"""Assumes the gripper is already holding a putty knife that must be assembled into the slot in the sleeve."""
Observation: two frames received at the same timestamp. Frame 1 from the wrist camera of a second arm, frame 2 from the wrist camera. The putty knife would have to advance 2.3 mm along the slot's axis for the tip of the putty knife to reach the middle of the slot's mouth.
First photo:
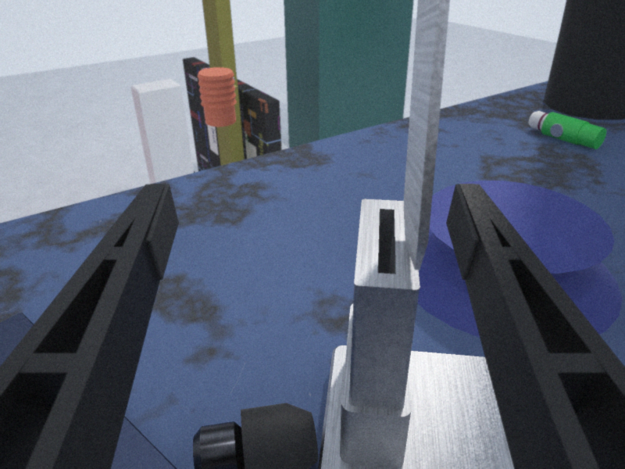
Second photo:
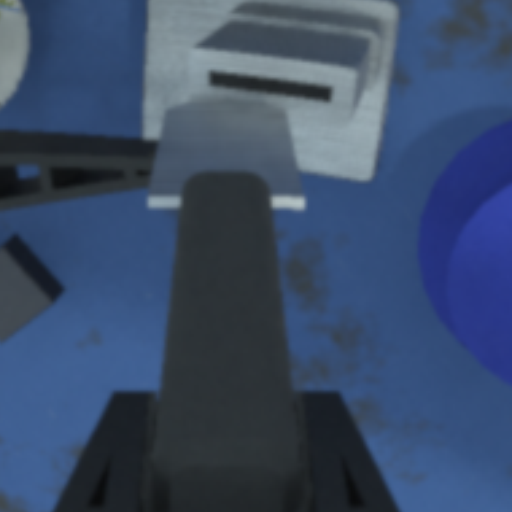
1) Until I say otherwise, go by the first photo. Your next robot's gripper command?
Swing the putty knife's back end 13° toward the viewer, pivoting on its tip. Roll it 3° clockwise, as seen from its back end. Shift the putty knife 6.3 mm to the left and 9.4 mm away from the viewer. Then guide it straight in.

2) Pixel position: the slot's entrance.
(386,238)

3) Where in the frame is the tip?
(411,254)

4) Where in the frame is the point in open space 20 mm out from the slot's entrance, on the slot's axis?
(392,165)

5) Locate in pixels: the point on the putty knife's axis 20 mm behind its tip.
(418,169)

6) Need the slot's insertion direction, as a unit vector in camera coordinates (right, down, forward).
[0.01, 0.84, 0.54]

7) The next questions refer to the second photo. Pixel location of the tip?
(225,104)

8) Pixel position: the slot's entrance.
(270,85)

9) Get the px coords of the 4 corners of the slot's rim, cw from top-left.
(209,70), (333,86), (331,103), (208,86)

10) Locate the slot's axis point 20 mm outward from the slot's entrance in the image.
(252,107)

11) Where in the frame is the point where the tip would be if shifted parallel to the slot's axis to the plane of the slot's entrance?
(228,102)

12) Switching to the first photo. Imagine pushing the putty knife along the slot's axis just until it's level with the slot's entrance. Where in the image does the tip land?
(410,262)

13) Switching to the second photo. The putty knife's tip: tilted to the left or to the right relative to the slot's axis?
Left
